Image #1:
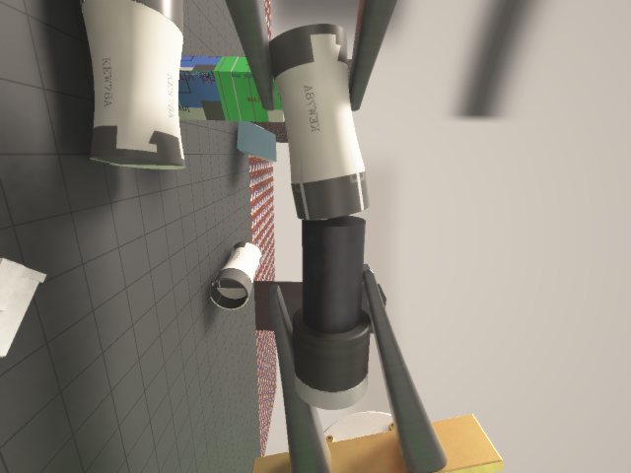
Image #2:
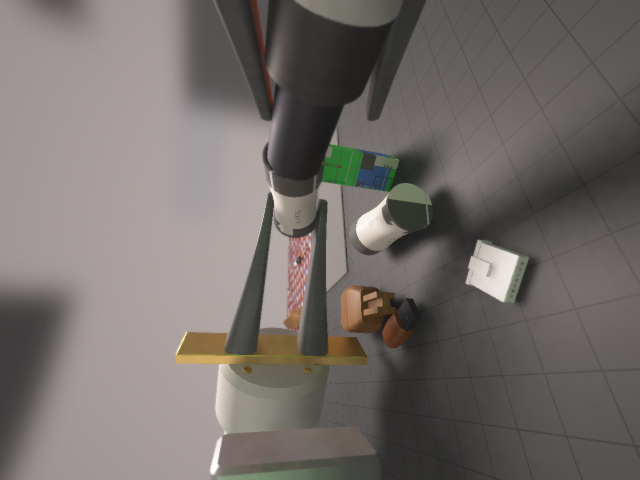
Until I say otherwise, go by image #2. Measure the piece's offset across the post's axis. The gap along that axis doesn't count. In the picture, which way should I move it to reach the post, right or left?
right

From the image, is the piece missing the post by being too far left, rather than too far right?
Yes

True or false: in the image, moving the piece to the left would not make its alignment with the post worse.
False

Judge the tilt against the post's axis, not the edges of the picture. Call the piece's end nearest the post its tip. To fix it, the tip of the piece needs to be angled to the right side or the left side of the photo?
It needs to be angled to the right side.

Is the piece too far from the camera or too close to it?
Too far from the camera, by 4.0 mm.

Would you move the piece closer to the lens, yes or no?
Yes

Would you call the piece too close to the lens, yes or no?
No
